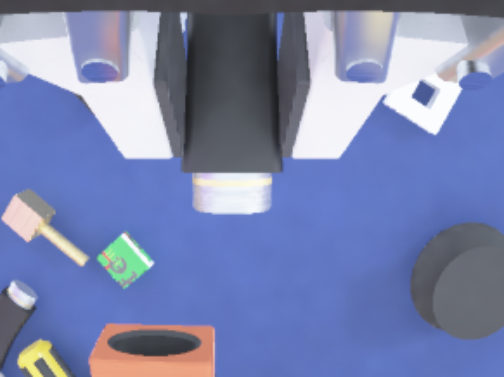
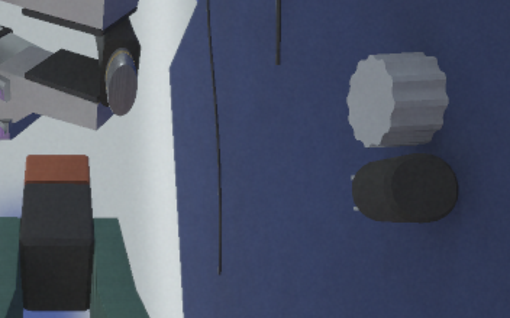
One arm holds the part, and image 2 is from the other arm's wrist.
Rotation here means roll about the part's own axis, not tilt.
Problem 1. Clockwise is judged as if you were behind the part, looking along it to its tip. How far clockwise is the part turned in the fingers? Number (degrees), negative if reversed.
0
